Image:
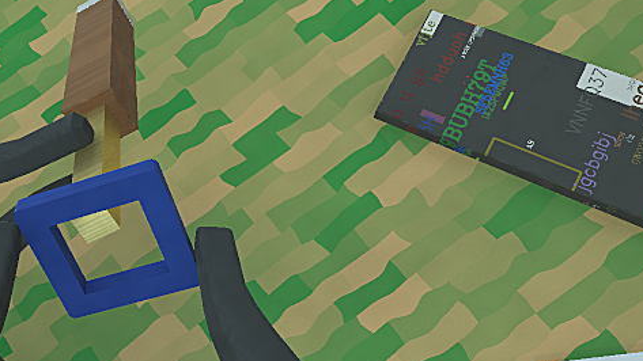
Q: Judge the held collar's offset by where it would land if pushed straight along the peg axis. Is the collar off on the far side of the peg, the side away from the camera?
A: Yes
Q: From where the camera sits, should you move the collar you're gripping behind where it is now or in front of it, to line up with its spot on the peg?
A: In front
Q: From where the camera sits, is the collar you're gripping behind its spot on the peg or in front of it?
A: Behind
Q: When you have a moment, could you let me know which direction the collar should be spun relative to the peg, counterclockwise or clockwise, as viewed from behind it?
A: Counterclockwise
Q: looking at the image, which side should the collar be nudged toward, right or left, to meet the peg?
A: left
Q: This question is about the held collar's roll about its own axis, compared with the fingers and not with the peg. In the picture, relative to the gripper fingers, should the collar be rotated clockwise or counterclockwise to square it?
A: It should be rotated clockwise.
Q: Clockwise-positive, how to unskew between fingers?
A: +22°
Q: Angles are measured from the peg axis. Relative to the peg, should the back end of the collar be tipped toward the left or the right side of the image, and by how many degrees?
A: Toward the right side, 2 degrees
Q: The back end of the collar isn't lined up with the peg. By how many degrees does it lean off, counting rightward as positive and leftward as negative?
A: -2°
